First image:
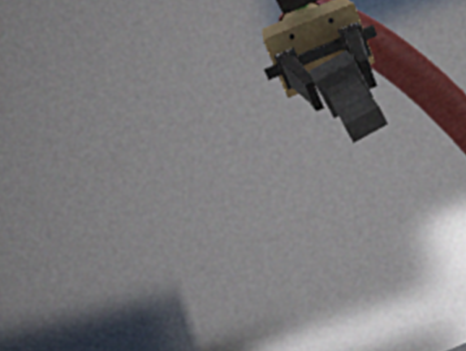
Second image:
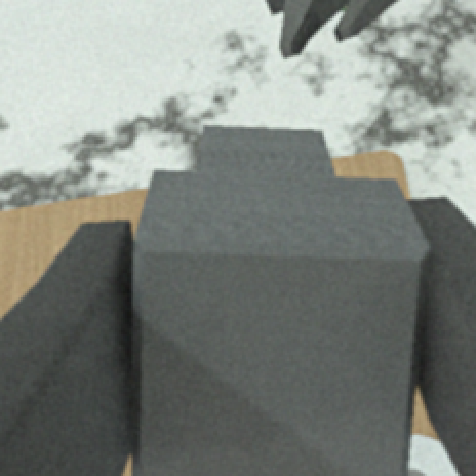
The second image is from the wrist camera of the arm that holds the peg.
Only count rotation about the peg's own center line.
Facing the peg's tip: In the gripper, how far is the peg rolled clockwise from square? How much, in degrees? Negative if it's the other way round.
-7

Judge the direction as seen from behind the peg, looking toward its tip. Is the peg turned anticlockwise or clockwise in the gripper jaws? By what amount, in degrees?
clockwise, 7°

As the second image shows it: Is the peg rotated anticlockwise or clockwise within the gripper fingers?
clockwise
